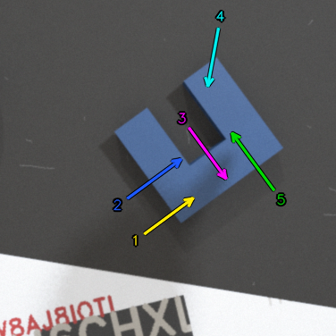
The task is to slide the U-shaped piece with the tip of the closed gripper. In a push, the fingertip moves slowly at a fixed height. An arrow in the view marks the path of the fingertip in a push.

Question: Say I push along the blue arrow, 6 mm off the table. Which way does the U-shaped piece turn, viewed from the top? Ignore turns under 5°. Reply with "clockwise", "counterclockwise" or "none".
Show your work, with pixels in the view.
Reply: The push goes from (127, 198) to (180, 159).
In the view, it goes mostly right.
The center of mass is at (201, 144).
The push's line passes through the center of mass.
Pushing right, through the center of mass, slides it with almost no turn.
Answer: none
